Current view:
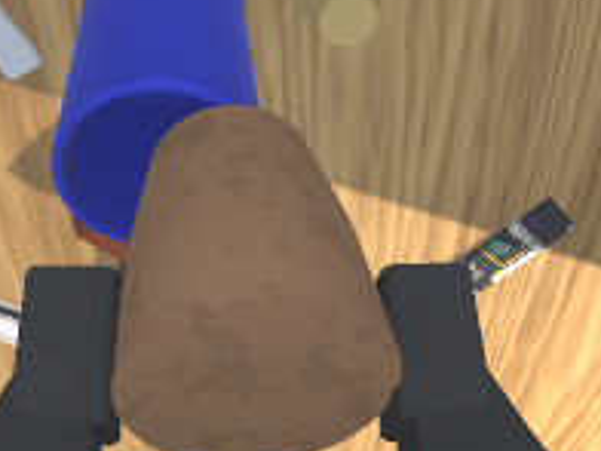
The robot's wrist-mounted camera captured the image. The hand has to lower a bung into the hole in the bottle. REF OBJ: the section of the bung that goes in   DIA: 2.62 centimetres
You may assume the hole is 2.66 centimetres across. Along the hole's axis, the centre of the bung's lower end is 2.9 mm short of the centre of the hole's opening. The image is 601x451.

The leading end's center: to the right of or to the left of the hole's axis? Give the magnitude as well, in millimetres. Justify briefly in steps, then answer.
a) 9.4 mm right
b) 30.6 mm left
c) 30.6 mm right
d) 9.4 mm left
Leading end at (230, 173), hole at (158, 174)
Gap along the axis ≈ 2.9 mm
Pushed straight in, it lands at (229, 159)
Its miss has a component of 71.2 px to the right
Scale that way ≈ 7.55 px/mm
Offset = 71.2 / 7.55 = 9.4 mm
=> a

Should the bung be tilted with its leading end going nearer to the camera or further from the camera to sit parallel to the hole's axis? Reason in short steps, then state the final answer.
If it were straight, the bung would be seen about 41° from end-on
It's seen about 38° from end-on
Its back end leans 41 - 38 = 3° nearer to the camera, so its leading end points further from the camera
=> Nearer

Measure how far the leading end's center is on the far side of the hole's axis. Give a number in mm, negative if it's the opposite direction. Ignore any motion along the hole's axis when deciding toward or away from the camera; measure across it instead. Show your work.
Leading end at (230, 173), hole at (158, 174)
Gap along the axis ≈ 2.9 mm
Pushed straight in, it lands at (229, 159)
Its miss has a component of 12.5 px nearer to the camera
Scale that way ≈ 5.78 px/mm
Offset = 12.5 / 5.78 = 2.2 mm
=> -2.2

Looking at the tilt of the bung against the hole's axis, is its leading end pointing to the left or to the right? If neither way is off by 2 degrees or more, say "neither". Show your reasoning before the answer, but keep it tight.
Leading end at (230, 173)
30 mm back along its center line: (254, 358)
If it were straight, that would be at (248, 368)
The difference has a component of 5.8 px to the right
At about 10.05 px/mm, that's 5.8 / 10.05 = 0.6 mm
Its back end leans asin(0.6 / 30) = 1° that way, so its leading end points to the left
=> neither
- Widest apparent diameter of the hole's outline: 198 px
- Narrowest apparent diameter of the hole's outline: 150 px
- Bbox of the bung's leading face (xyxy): [150, 105, 311, 233]
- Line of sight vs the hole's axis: 41 degrees
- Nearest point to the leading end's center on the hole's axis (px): (158, 188)
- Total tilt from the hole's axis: 3 degrees
